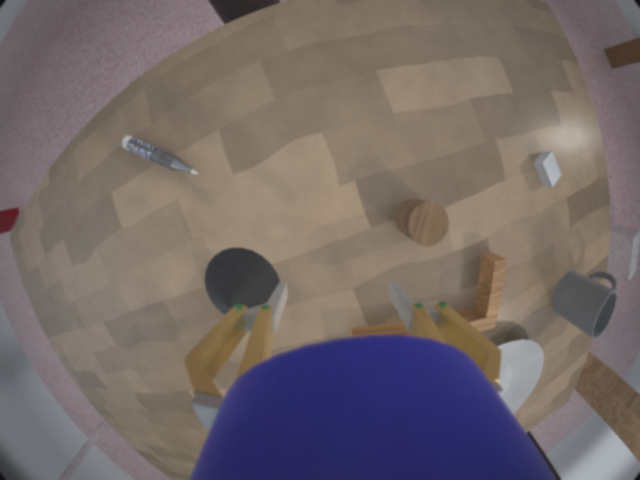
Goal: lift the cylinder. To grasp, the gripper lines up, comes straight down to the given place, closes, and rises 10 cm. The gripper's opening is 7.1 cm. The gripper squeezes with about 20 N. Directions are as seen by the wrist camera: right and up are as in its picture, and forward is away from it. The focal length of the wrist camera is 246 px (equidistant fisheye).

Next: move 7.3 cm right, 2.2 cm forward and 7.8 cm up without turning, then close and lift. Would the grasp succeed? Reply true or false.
false

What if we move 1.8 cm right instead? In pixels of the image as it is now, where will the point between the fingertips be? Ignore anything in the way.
(364, 289)

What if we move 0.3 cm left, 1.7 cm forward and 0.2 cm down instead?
(333, 287)

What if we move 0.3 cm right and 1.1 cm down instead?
(342, 305)
